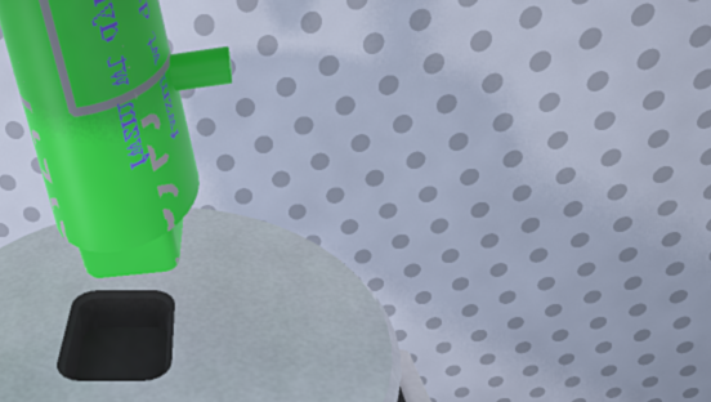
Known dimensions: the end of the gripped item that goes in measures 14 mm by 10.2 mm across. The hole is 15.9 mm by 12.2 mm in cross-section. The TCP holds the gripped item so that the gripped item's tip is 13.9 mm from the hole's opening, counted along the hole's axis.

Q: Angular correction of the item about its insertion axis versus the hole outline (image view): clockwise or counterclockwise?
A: counterclockwise

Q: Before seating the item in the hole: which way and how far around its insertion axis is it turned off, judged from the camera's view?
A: clockwise 2°

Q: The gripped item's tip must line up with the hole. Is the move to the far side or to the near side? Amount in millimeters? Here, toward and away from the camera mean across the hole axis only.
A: 0.5 mm to the far side

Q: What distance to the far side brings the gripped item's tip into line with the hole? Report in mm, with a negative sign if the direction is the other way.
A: 0.5

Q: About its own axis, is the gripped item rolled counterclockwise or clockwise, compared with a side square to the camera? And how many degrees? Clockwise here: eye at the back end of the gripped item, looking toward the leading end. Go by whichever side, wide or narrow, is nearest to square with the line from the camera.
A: 14° clockwise

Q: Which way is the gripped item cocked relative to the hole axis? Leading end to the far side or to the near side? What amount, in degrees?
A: 1° to the far side

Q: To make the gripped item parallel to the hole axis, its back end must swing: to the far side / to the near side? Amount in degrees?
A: 1° to the far side

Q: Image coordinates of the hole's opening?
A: (119, 331)

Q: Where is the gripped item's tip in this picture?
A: (139, 238)

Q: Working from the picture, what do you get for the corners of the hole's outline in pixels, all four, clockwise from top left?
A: (80, 293), (169, 293), (164, 376), (60, 376)

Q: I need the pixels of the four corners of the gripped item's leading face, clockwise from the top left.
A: (105, 211), (184, 202), (177, 270), (88, 279)

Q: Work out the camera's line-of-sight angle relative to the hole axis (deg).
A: 50

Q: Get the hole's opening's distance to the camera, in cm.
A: 8.4 cm

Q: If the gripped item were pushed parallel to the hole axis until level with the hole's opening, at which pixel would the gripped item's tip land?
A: (146, 331)

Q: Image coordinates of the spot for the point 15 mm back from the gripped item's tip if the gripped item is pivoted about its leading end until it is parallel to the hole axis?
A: (129, 110)

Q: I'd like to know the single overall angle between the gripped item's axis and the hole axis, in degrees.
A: 8
